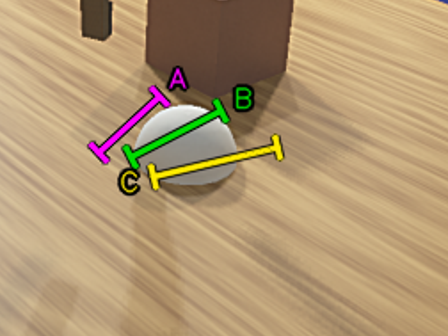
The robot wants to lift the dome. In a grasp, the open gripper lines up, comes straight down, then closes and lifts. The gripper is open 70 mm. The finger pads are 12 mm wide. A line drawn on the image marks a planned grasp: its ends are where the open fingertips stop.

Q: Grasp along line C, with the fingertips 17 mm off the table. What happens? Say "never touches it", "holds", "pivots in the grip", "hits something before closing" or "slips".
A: never touches it
